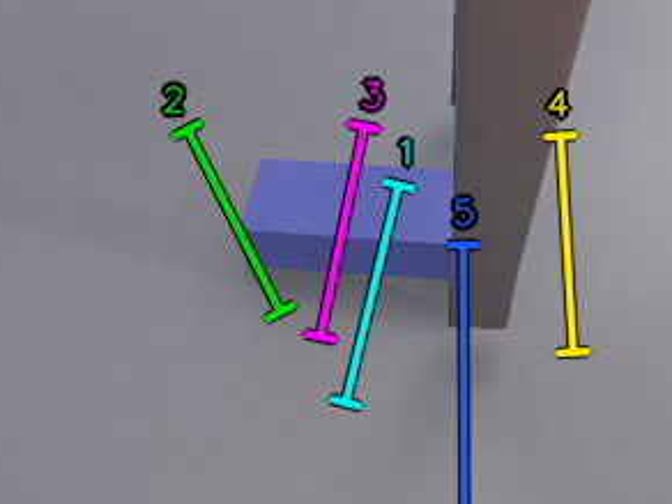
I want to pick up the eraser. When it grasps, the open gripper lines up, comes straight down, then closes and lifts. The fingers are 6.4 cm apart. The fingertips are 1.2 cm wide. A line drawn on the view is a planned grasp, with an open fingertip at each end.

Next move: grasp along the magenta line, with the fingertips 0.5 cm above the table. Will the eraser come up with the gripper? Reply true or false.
true
